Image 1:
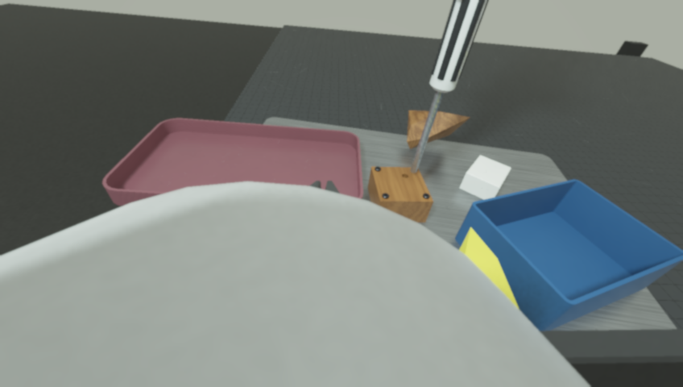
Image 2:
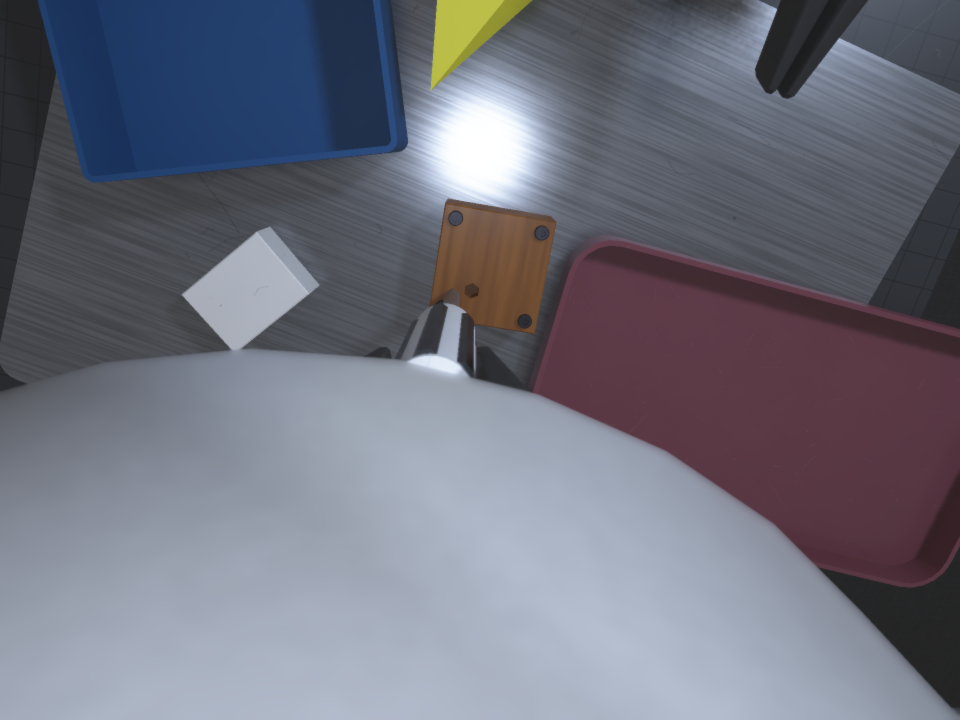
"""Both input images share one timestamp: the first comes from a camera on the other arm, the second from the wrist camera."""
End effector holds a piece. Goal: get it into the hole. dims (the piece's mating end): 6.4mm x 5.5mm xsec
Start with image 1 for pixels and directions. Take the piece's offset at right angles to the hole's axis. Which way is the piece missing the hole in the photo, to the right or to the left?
It's missing it to the right.

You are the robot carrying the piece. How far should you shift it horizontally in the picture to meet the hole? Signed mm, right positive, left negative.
-6 mm

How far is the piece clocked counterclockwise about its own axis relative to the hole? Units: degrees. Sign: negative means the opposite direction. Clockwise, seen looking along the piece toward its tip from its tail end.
10.0

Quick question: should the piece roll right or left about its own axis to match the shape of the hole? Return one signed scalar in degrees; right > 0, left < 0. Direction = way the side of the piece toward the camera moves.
-10.0

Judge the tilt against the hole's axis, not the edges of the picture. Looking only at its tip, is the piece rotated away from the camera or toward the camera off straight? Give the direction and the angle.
Away from the camera, 3.2°

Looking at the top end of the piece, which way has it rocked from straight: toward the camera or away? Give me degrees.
Toward the camera, 3.2°

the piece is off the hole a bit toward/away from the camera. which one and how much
away, 6 mm

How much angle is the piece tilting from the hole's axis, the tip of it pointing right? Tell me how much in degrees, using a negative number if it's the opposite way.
-1.5
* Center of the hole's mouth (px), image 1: (405, 175)
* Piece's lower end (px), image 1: (413, 171)
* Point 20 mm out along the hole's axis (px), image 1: (409, 158)
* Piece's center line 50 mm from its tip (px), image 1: (428, 126)
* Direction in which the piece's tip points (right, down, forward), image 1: [-0.09, 0.72, 0.69]
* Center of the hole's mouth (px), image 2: (471, 290)
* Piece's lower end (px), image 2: (452, 295)
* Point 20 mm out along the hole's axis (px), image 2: (471, 300)
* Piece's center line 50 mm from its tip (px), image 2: (448, 314)
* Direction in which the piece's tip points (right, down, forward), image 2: [-0.01, -0.24, 0.97]
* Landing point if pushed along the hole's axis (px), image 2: (453, 293)
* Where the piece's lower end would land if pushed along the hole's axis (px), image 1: (412, 174)
